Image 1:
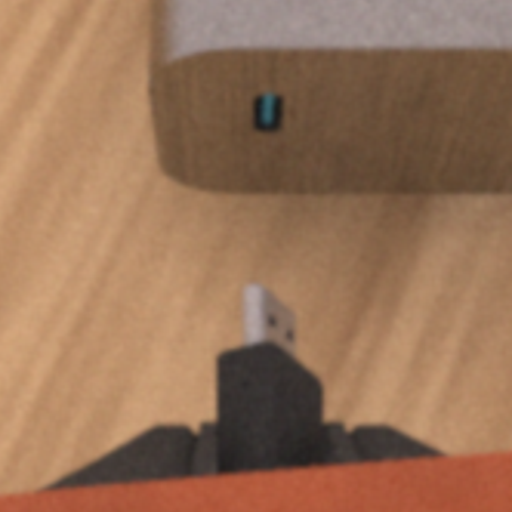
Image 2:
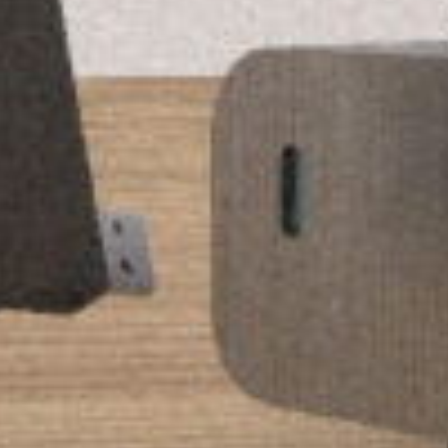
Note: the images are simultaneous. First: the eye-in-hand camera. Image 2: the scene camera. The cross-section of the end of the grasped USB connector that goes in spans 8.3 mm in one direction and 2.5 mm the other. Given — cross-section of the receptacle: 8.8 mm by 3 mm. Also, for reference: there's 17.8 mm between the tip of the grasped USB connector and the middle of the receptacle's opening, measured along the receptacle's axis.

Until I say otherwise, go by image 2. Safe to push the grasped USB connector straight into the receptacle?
Not yet. Tilt the grasped USB connector's tail end 10° toward the bottom of the picture, pivoting on its tip. Roll it 30° clockwise, as seen from its tail end. Shift the grasped USB connector 4.8 mm toward the top of the picture and 0.6 mm to the near side. Then slide it straight in.

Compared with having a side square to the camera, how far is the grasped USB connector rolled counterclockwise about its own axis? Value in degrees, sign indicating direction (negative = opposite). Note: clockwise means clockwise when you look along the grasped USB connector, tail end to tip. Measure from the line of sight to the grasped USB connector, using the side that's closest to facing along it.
29
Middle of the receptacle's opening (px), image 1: (268, 113)
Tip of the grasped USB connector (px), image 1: (269, 301)
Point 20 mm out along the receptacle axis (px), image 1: (269, 307)
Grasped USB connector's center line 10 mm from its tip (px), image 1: (271, 395)
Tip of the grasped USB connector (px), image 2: (141, 256)
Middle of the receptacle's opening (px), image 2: (291, 191)
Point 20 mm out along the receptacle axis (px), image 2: (122, 204)
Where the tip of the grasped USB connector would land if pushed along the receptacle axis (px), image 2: (290, 242)
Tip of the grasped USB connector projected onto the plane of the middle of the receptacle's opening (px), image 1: (267, 134)
